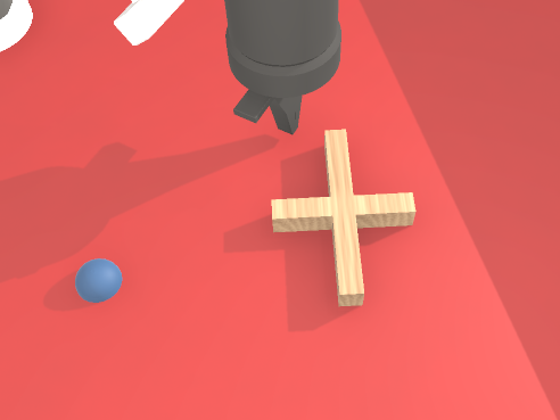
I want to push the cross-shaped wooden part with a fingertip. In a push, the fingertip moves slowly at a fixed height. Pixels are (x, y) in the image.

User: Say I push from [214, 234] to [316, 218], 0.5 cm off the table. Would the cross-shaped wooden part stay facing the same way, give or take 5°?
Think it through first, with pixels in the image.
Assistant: In the image, it goes mostly right.
The center of mass is at [342, 212].
The push's line passes through the center of mass.
Pushing right, through the center of mass, slides it with almost no turn.
Answer: Yes
